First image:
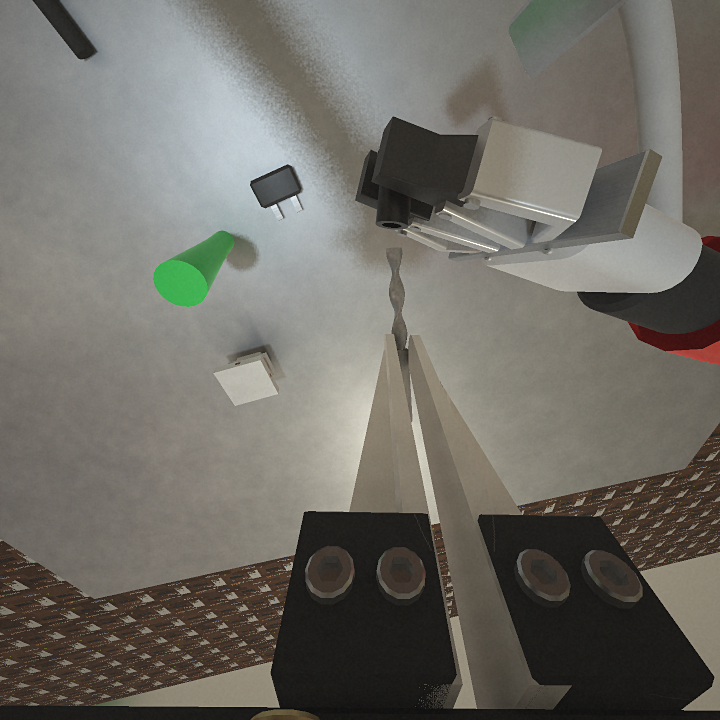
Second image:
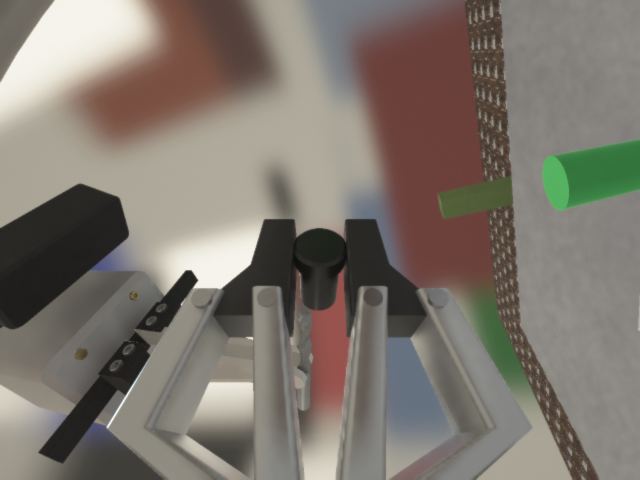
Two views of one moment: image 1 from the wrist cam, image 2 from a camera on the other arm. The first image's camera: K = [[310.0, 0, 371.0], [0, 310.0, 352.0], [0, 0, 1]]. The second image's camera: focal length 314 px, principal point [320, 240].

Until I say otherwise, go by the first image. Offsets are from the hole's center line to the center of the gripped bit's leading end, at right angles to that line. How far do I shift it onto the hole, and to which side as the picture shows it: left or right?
1.5 mm to the left
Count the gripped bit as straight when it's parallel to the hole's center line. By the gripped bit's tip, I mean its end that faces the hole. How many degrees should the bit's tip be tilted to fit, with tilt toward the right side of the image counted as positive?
10.3°
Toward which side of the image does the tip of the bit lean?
Left
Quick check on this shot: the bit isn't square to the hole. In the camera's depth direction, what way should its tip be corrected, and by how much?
Away from the camera, 3.0°
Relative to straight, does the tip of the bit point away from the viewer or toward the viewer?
toward
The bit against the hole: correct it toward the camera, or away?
away
